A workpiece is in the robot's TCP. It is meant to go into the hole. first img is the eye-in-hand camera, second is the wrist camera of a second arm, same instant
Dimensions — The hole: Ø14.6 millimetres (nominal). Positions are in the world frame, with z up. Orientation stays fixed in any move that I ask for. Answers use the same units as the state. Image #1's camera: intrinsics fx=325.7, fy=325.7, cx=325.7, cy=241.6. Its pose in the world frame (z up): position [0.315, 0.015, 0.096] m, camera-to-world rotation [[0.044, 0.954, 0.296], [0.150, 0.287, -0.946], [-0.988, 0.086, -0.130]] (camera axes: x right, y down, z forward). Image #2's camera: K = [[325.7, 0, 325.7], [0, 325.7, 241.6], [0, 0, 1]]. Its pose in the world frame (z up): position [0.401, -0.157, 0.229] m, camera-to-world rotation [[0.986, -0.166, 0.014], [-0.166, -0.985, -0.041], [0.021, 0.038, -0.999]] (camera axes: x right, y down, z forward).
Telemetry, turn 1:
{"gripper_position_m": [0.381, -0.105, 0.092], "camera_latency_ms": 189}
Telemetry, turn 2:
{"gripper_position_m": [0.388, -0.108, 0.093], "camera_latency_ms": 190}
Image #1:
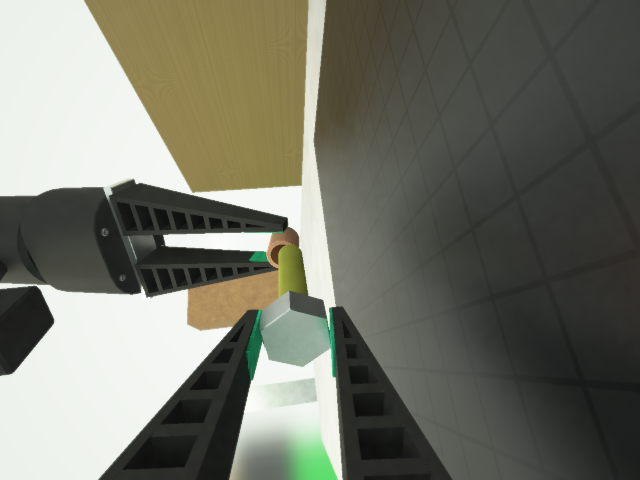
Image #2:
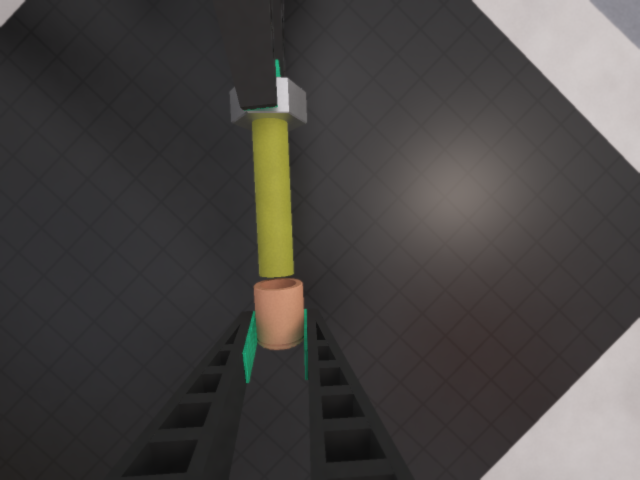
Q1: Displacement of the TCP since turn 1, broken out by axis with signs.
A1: [0.007, -0.003, 0.001]
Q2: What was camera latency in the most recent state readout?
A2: 190 ms
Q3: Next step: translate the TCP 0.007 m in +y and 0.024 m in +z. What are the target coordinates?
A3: [0.388, -0.101, 0.117]
